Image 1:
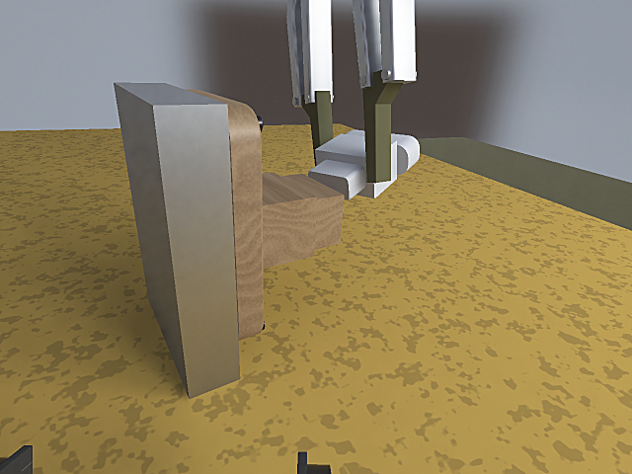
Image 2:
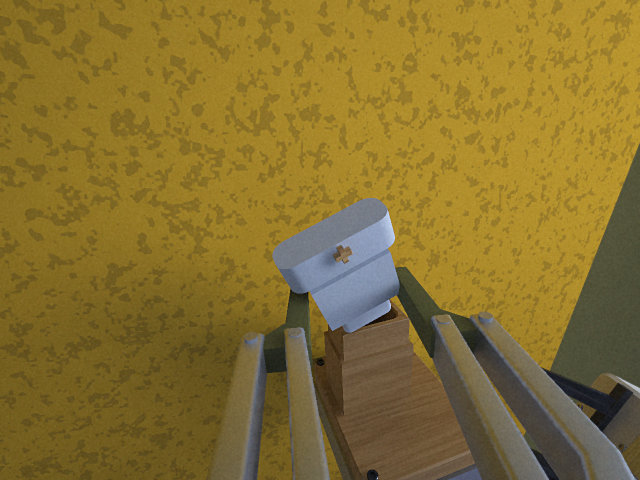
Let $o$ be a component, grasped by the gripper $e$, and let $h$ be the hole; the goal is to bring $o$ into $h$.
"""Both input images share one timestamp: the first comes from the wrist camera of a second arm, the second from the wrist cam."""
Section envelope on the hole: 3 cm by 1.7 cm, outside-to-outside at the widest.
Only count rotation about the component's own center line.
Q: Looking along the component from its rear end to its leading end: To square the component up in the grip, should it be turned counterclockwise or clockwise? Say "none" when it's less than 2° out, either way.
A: Clockwise
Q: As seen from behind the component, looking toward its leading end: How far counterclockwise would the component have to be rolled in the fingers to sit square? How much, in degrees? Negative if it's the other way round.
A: -16
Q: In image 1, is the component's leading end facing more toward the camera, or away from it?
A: Toward
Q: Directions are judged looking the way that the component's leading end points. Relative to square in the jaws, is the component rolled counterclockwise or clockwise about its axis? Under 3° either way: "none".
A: Counterclockwise
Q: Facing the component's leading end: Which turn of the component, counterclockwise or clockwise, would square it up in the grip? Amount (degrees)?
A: Counterclockwise, 16°
